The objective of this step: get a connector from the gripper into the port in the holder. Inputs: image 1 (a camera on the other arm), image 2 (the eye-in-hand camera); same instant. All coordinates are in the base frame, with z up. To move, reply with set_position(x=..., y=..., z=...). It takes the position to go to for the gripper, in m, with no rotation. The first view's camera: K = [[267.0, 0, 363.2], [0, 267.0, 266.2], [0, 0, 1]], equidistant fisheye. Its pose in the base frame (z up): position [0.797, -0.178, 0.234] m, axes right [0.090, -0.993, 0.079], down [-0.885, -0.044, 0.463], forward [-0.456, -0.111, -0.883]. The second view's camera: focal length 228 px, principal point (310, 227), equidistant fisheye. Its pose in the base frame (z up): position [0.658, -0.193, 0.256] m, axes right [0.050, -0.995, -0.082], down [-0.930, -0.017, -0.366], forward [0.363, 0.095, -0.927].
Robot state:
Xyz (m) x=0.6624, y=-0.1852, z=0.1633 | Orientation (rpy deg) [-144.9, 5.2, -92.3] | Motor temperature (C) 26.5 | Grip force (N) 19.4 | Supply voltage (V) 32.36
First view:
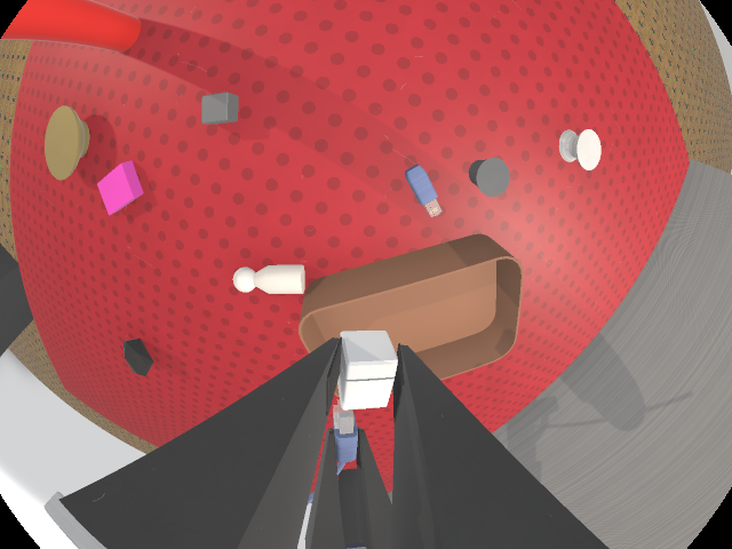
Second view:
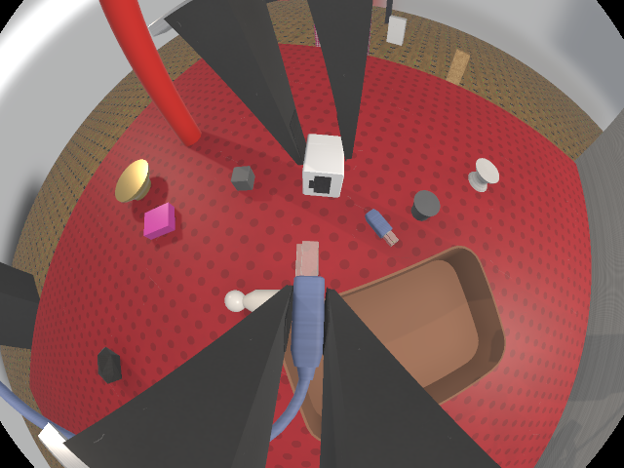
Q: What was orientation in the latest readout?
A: [-144.9, 5.2, -92.3]

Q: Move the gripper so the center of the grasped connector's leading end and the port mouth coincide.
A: set_position(x=0.6875, y=-0.1898, z=0.1713)

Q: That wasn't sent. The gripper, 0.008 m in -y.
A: set_position(x=0.6624, y=-0.1932, z=0.1633)
